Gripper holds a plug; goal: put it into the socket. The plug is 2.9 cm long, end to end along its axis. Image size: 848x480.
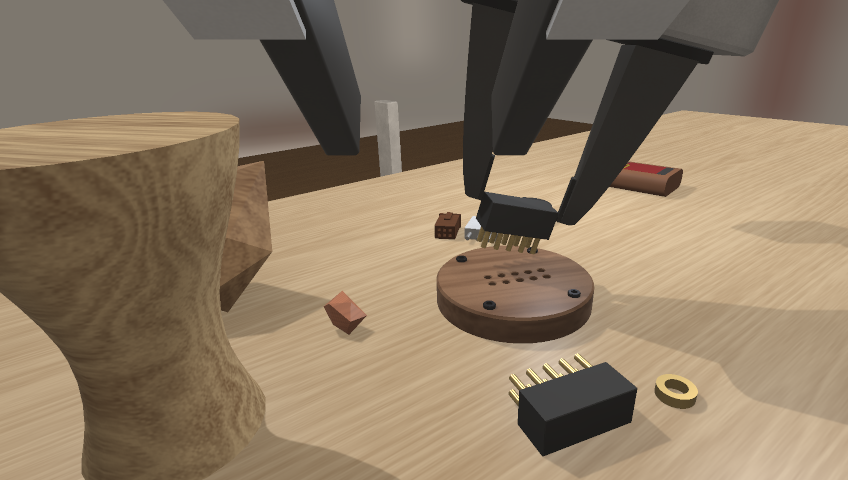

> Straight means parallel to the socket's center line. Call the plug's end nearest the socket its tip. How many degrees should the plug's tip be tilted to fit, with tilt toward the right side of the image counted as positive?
16°

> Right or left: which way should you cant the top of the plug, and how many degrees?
Left, 16 degrees

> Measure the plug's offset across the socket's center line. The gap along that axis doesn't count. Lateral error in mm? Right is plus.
-7.1 mm

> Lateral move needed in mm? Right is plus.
7.1 mm

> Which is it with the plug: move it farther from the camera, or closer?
Move it closer to the camera, 18.5 mm.

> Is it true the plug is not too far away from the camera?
No

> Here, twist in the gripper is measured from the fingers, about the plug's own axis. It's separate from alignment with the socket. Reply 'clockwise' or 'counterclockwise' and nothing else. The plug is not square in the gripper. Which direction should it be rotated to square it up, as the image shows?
clockwise

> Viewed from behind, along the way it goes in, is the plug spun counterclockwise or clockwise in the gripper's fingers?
counterclockwise

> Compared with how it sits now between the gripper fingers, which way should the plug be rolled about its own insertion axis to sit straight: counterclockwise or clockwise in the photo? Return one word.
clockwise
